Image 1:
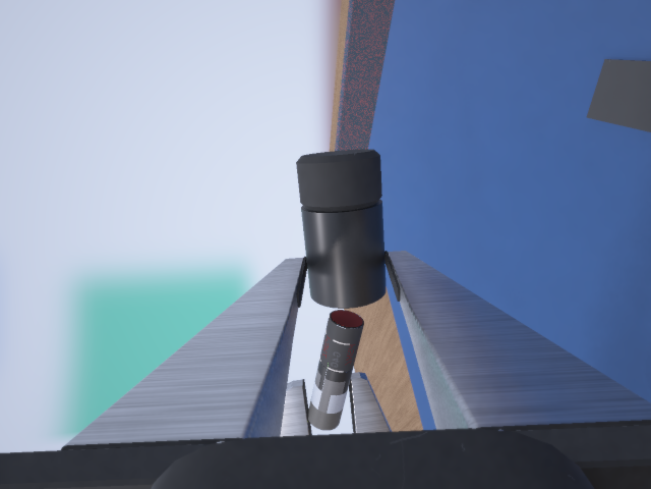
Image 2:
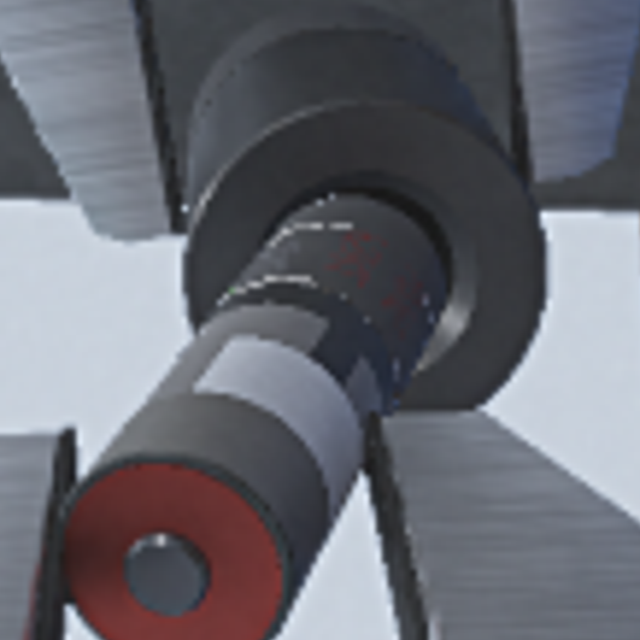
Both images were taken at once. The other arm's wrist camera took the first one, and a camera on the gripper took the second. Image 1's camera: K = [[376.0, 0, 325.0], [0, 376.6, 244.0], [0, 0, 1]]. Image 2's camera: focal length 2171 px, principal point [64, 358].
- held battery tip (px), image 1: [346, 318]
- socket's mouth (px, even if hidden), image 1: [348, 291]
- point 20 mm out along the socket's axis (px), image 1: [351, 336]
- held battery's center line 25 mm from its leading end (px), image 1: [334, 370]
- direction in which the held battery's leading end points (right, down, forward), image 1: [0.19, -0.93, -0.31]
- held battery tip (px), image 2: [353, 284]
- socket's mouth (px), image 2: [365, 279]
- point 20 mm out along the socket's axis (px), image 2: [383, 354]
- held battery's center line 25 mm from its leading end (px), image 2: [275, 404]
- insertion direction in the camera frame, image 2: [0.06, -0.31, 0.95]
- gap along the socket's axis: 10.1 mm
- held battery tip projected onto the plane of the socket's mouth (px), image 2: [345, 250]
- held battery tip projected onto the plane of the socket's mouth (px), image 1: [345, 294]
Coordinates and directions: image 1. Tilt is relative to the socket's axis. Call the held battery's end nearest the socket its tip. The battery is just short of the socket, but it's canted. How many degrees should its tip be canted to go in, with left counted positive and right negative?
+16°
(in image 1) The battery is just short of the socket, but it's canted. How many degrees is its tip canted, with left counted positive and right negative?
-16°
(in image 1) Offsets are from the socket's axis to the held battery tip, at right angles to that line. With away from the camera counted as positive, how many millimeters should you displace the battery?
2.7 mm
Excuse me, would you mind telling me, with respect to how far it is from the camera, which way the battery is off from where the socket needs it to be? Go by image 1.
Too near the camera
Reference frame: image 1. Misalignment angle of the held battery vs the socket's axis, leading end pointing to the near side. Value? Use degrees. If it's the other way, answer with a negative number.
1
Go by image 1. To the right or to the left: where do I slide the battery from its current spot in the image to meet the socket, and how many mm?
To the right, 1.2 mm
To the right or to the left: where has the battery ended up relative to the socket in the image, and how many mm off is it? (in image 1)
To the left, 1.2 mm
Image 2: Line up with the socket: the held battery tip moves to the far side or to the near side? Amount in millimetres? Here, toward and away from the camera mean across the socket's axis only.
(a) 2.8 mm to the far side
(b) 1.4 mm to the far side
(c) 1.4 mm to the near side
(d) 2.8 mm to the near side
a
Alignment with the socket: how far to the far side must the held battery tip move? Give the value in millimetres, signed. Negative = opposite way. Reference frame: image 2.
2.8
